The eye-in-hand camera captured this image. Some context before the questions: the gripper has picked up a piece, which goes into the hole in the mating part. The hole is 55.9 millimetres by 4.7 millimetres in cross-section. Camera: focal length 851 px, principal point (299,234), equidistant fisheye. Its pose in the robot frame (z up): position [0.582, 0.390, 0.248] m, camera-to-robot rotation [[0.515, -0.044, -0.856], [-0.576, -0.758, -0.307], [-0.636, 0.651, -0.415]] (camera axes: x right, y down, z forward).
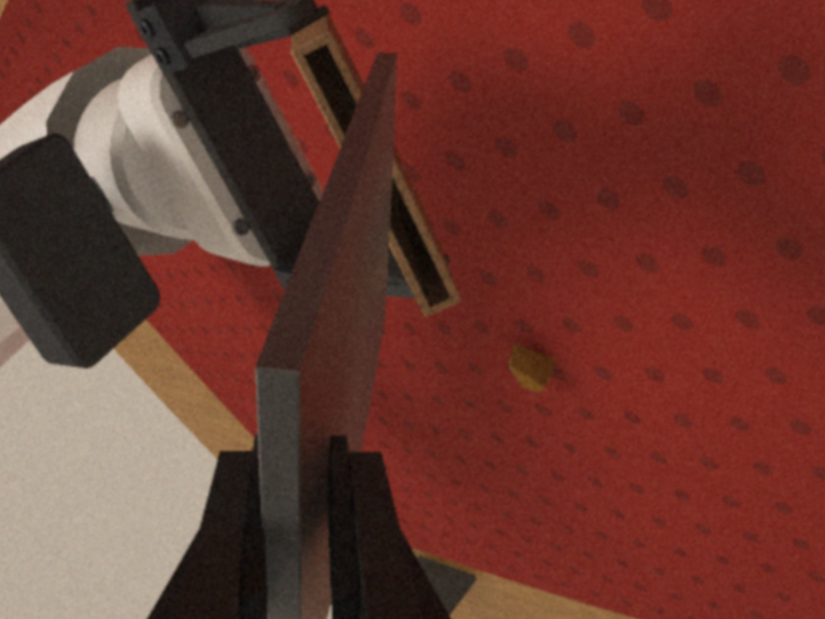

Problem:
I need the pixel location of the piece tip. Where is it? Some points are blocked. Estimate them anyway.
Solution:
(382,197)

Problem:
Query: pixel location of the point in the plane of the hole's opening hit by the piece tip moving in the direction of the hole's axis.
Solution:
(380,192)

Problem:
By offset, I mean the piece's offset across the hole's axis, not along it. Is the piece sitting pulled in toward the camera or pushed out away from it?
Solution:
Pushed out away from the camera, 2 mm.

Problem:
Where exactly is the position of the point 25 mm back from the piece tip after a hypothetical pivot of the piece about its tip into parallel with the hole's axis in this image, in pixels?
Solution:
(396,250)

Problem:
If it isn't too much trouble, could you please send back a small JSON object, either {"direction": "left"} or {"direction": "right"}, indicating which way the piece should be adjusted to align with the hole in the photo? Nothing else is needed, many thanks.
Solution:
{"direction": "right"}

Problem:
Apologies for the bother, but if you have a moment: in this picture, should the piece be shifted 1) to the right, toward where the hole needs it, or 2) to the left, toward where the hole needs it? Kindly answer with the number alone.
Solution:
1

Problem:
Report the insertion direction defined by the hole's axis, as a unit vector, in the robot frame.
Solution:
[-0.78, 0.00, -0.63]

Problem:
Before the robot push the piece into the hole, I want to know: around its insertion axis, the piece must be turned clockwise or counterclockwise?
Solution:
Counterclockwise

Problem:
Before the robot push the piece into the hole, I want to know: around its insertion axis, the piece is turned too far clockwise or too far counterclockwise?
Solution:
Too far clockwise

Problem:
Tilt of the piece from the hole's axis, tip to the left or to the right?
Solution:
Right

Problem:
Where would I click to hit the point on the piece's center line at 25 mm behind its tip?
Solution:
(366,262)

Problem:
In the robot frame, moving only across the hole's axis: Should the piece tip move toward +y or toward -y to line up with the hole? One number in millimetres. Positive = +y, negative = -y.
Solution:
+1

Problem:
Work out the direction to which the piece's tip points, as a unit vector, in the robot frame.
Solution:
[-0.64, -0.03, -0.77]

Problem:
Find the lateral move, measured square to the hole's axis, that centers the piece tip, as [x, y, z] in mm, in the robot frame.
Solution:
[0.7, 1.3, -0.9]

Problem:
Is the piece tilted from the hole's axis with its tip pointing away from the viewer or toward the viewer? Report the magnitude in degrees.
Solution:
Toward, 2 degrees

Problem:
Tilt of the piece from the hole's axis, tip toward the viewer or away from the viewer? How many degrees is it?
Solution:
Toward, 2 degrees

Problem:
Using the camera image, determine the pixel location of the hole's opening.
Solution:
(381,183)

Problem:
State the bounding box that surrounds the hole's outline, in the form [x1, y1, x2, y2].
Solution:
[302, 43, 451, 307]

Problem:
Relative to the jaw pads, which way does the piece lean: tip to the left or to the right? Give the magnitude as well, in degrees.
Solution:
Right, 10 degrees

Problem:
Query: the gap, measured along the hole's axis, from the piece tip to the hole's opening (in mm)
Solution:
3 mm
